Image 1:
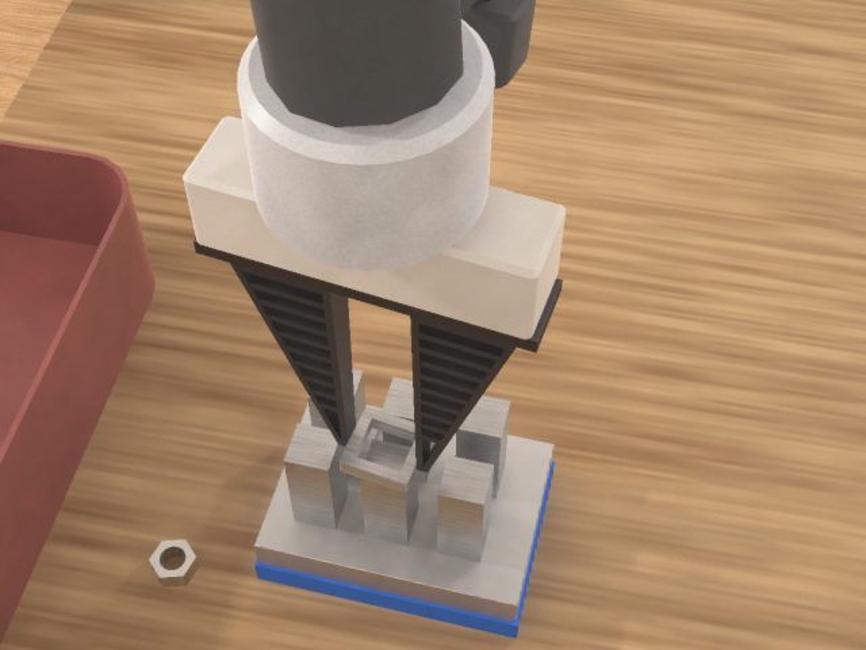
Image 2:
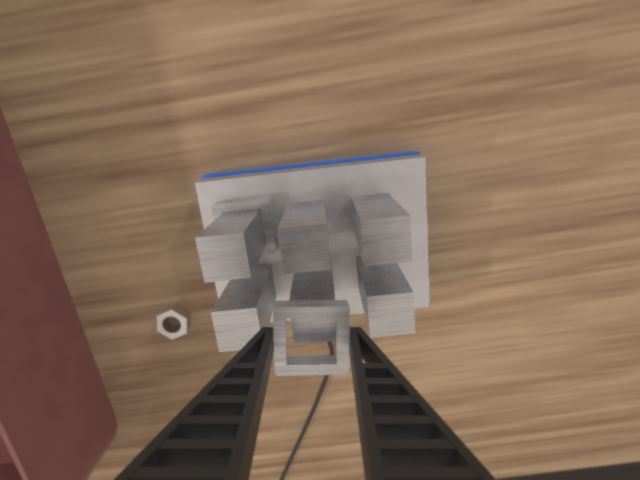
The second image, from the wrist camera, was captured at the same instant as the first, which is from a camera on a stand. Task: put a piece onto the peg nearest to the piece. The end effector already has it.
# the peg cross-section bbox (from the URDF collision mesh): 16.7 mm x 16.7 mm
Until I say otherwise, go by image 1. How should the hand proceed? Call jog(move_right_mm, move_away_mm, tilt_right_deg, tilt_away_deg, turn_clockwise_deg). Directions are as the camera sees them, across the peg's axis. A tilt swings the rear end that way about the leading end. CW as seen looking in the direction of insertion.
jog(0.9, 0.2, -3, -2, -6)
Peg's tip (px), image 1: (388, 462)
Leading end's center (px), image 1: (385, 454)
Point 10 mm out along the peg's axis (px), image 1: (387, 448)
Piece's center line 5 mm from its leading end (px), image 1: (385, 446)
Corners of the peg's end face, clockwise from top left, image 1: (372, 438), (417, 448), (405, 487), (359, 477)
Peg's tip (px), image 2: (313, 322)
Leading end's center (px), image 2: (311, 333)
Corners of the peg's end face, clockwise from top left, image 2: (288, 304), (334, 299), (338, 340), (294, 344)
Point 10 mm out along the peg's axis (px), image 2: (313, 337)
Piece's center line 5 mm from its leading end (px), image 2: (311, 340)
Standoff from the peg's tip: 6.4 mm
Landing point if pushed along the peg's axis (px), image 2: (311, 324)
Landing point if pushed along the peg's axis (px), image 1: (386, 463)
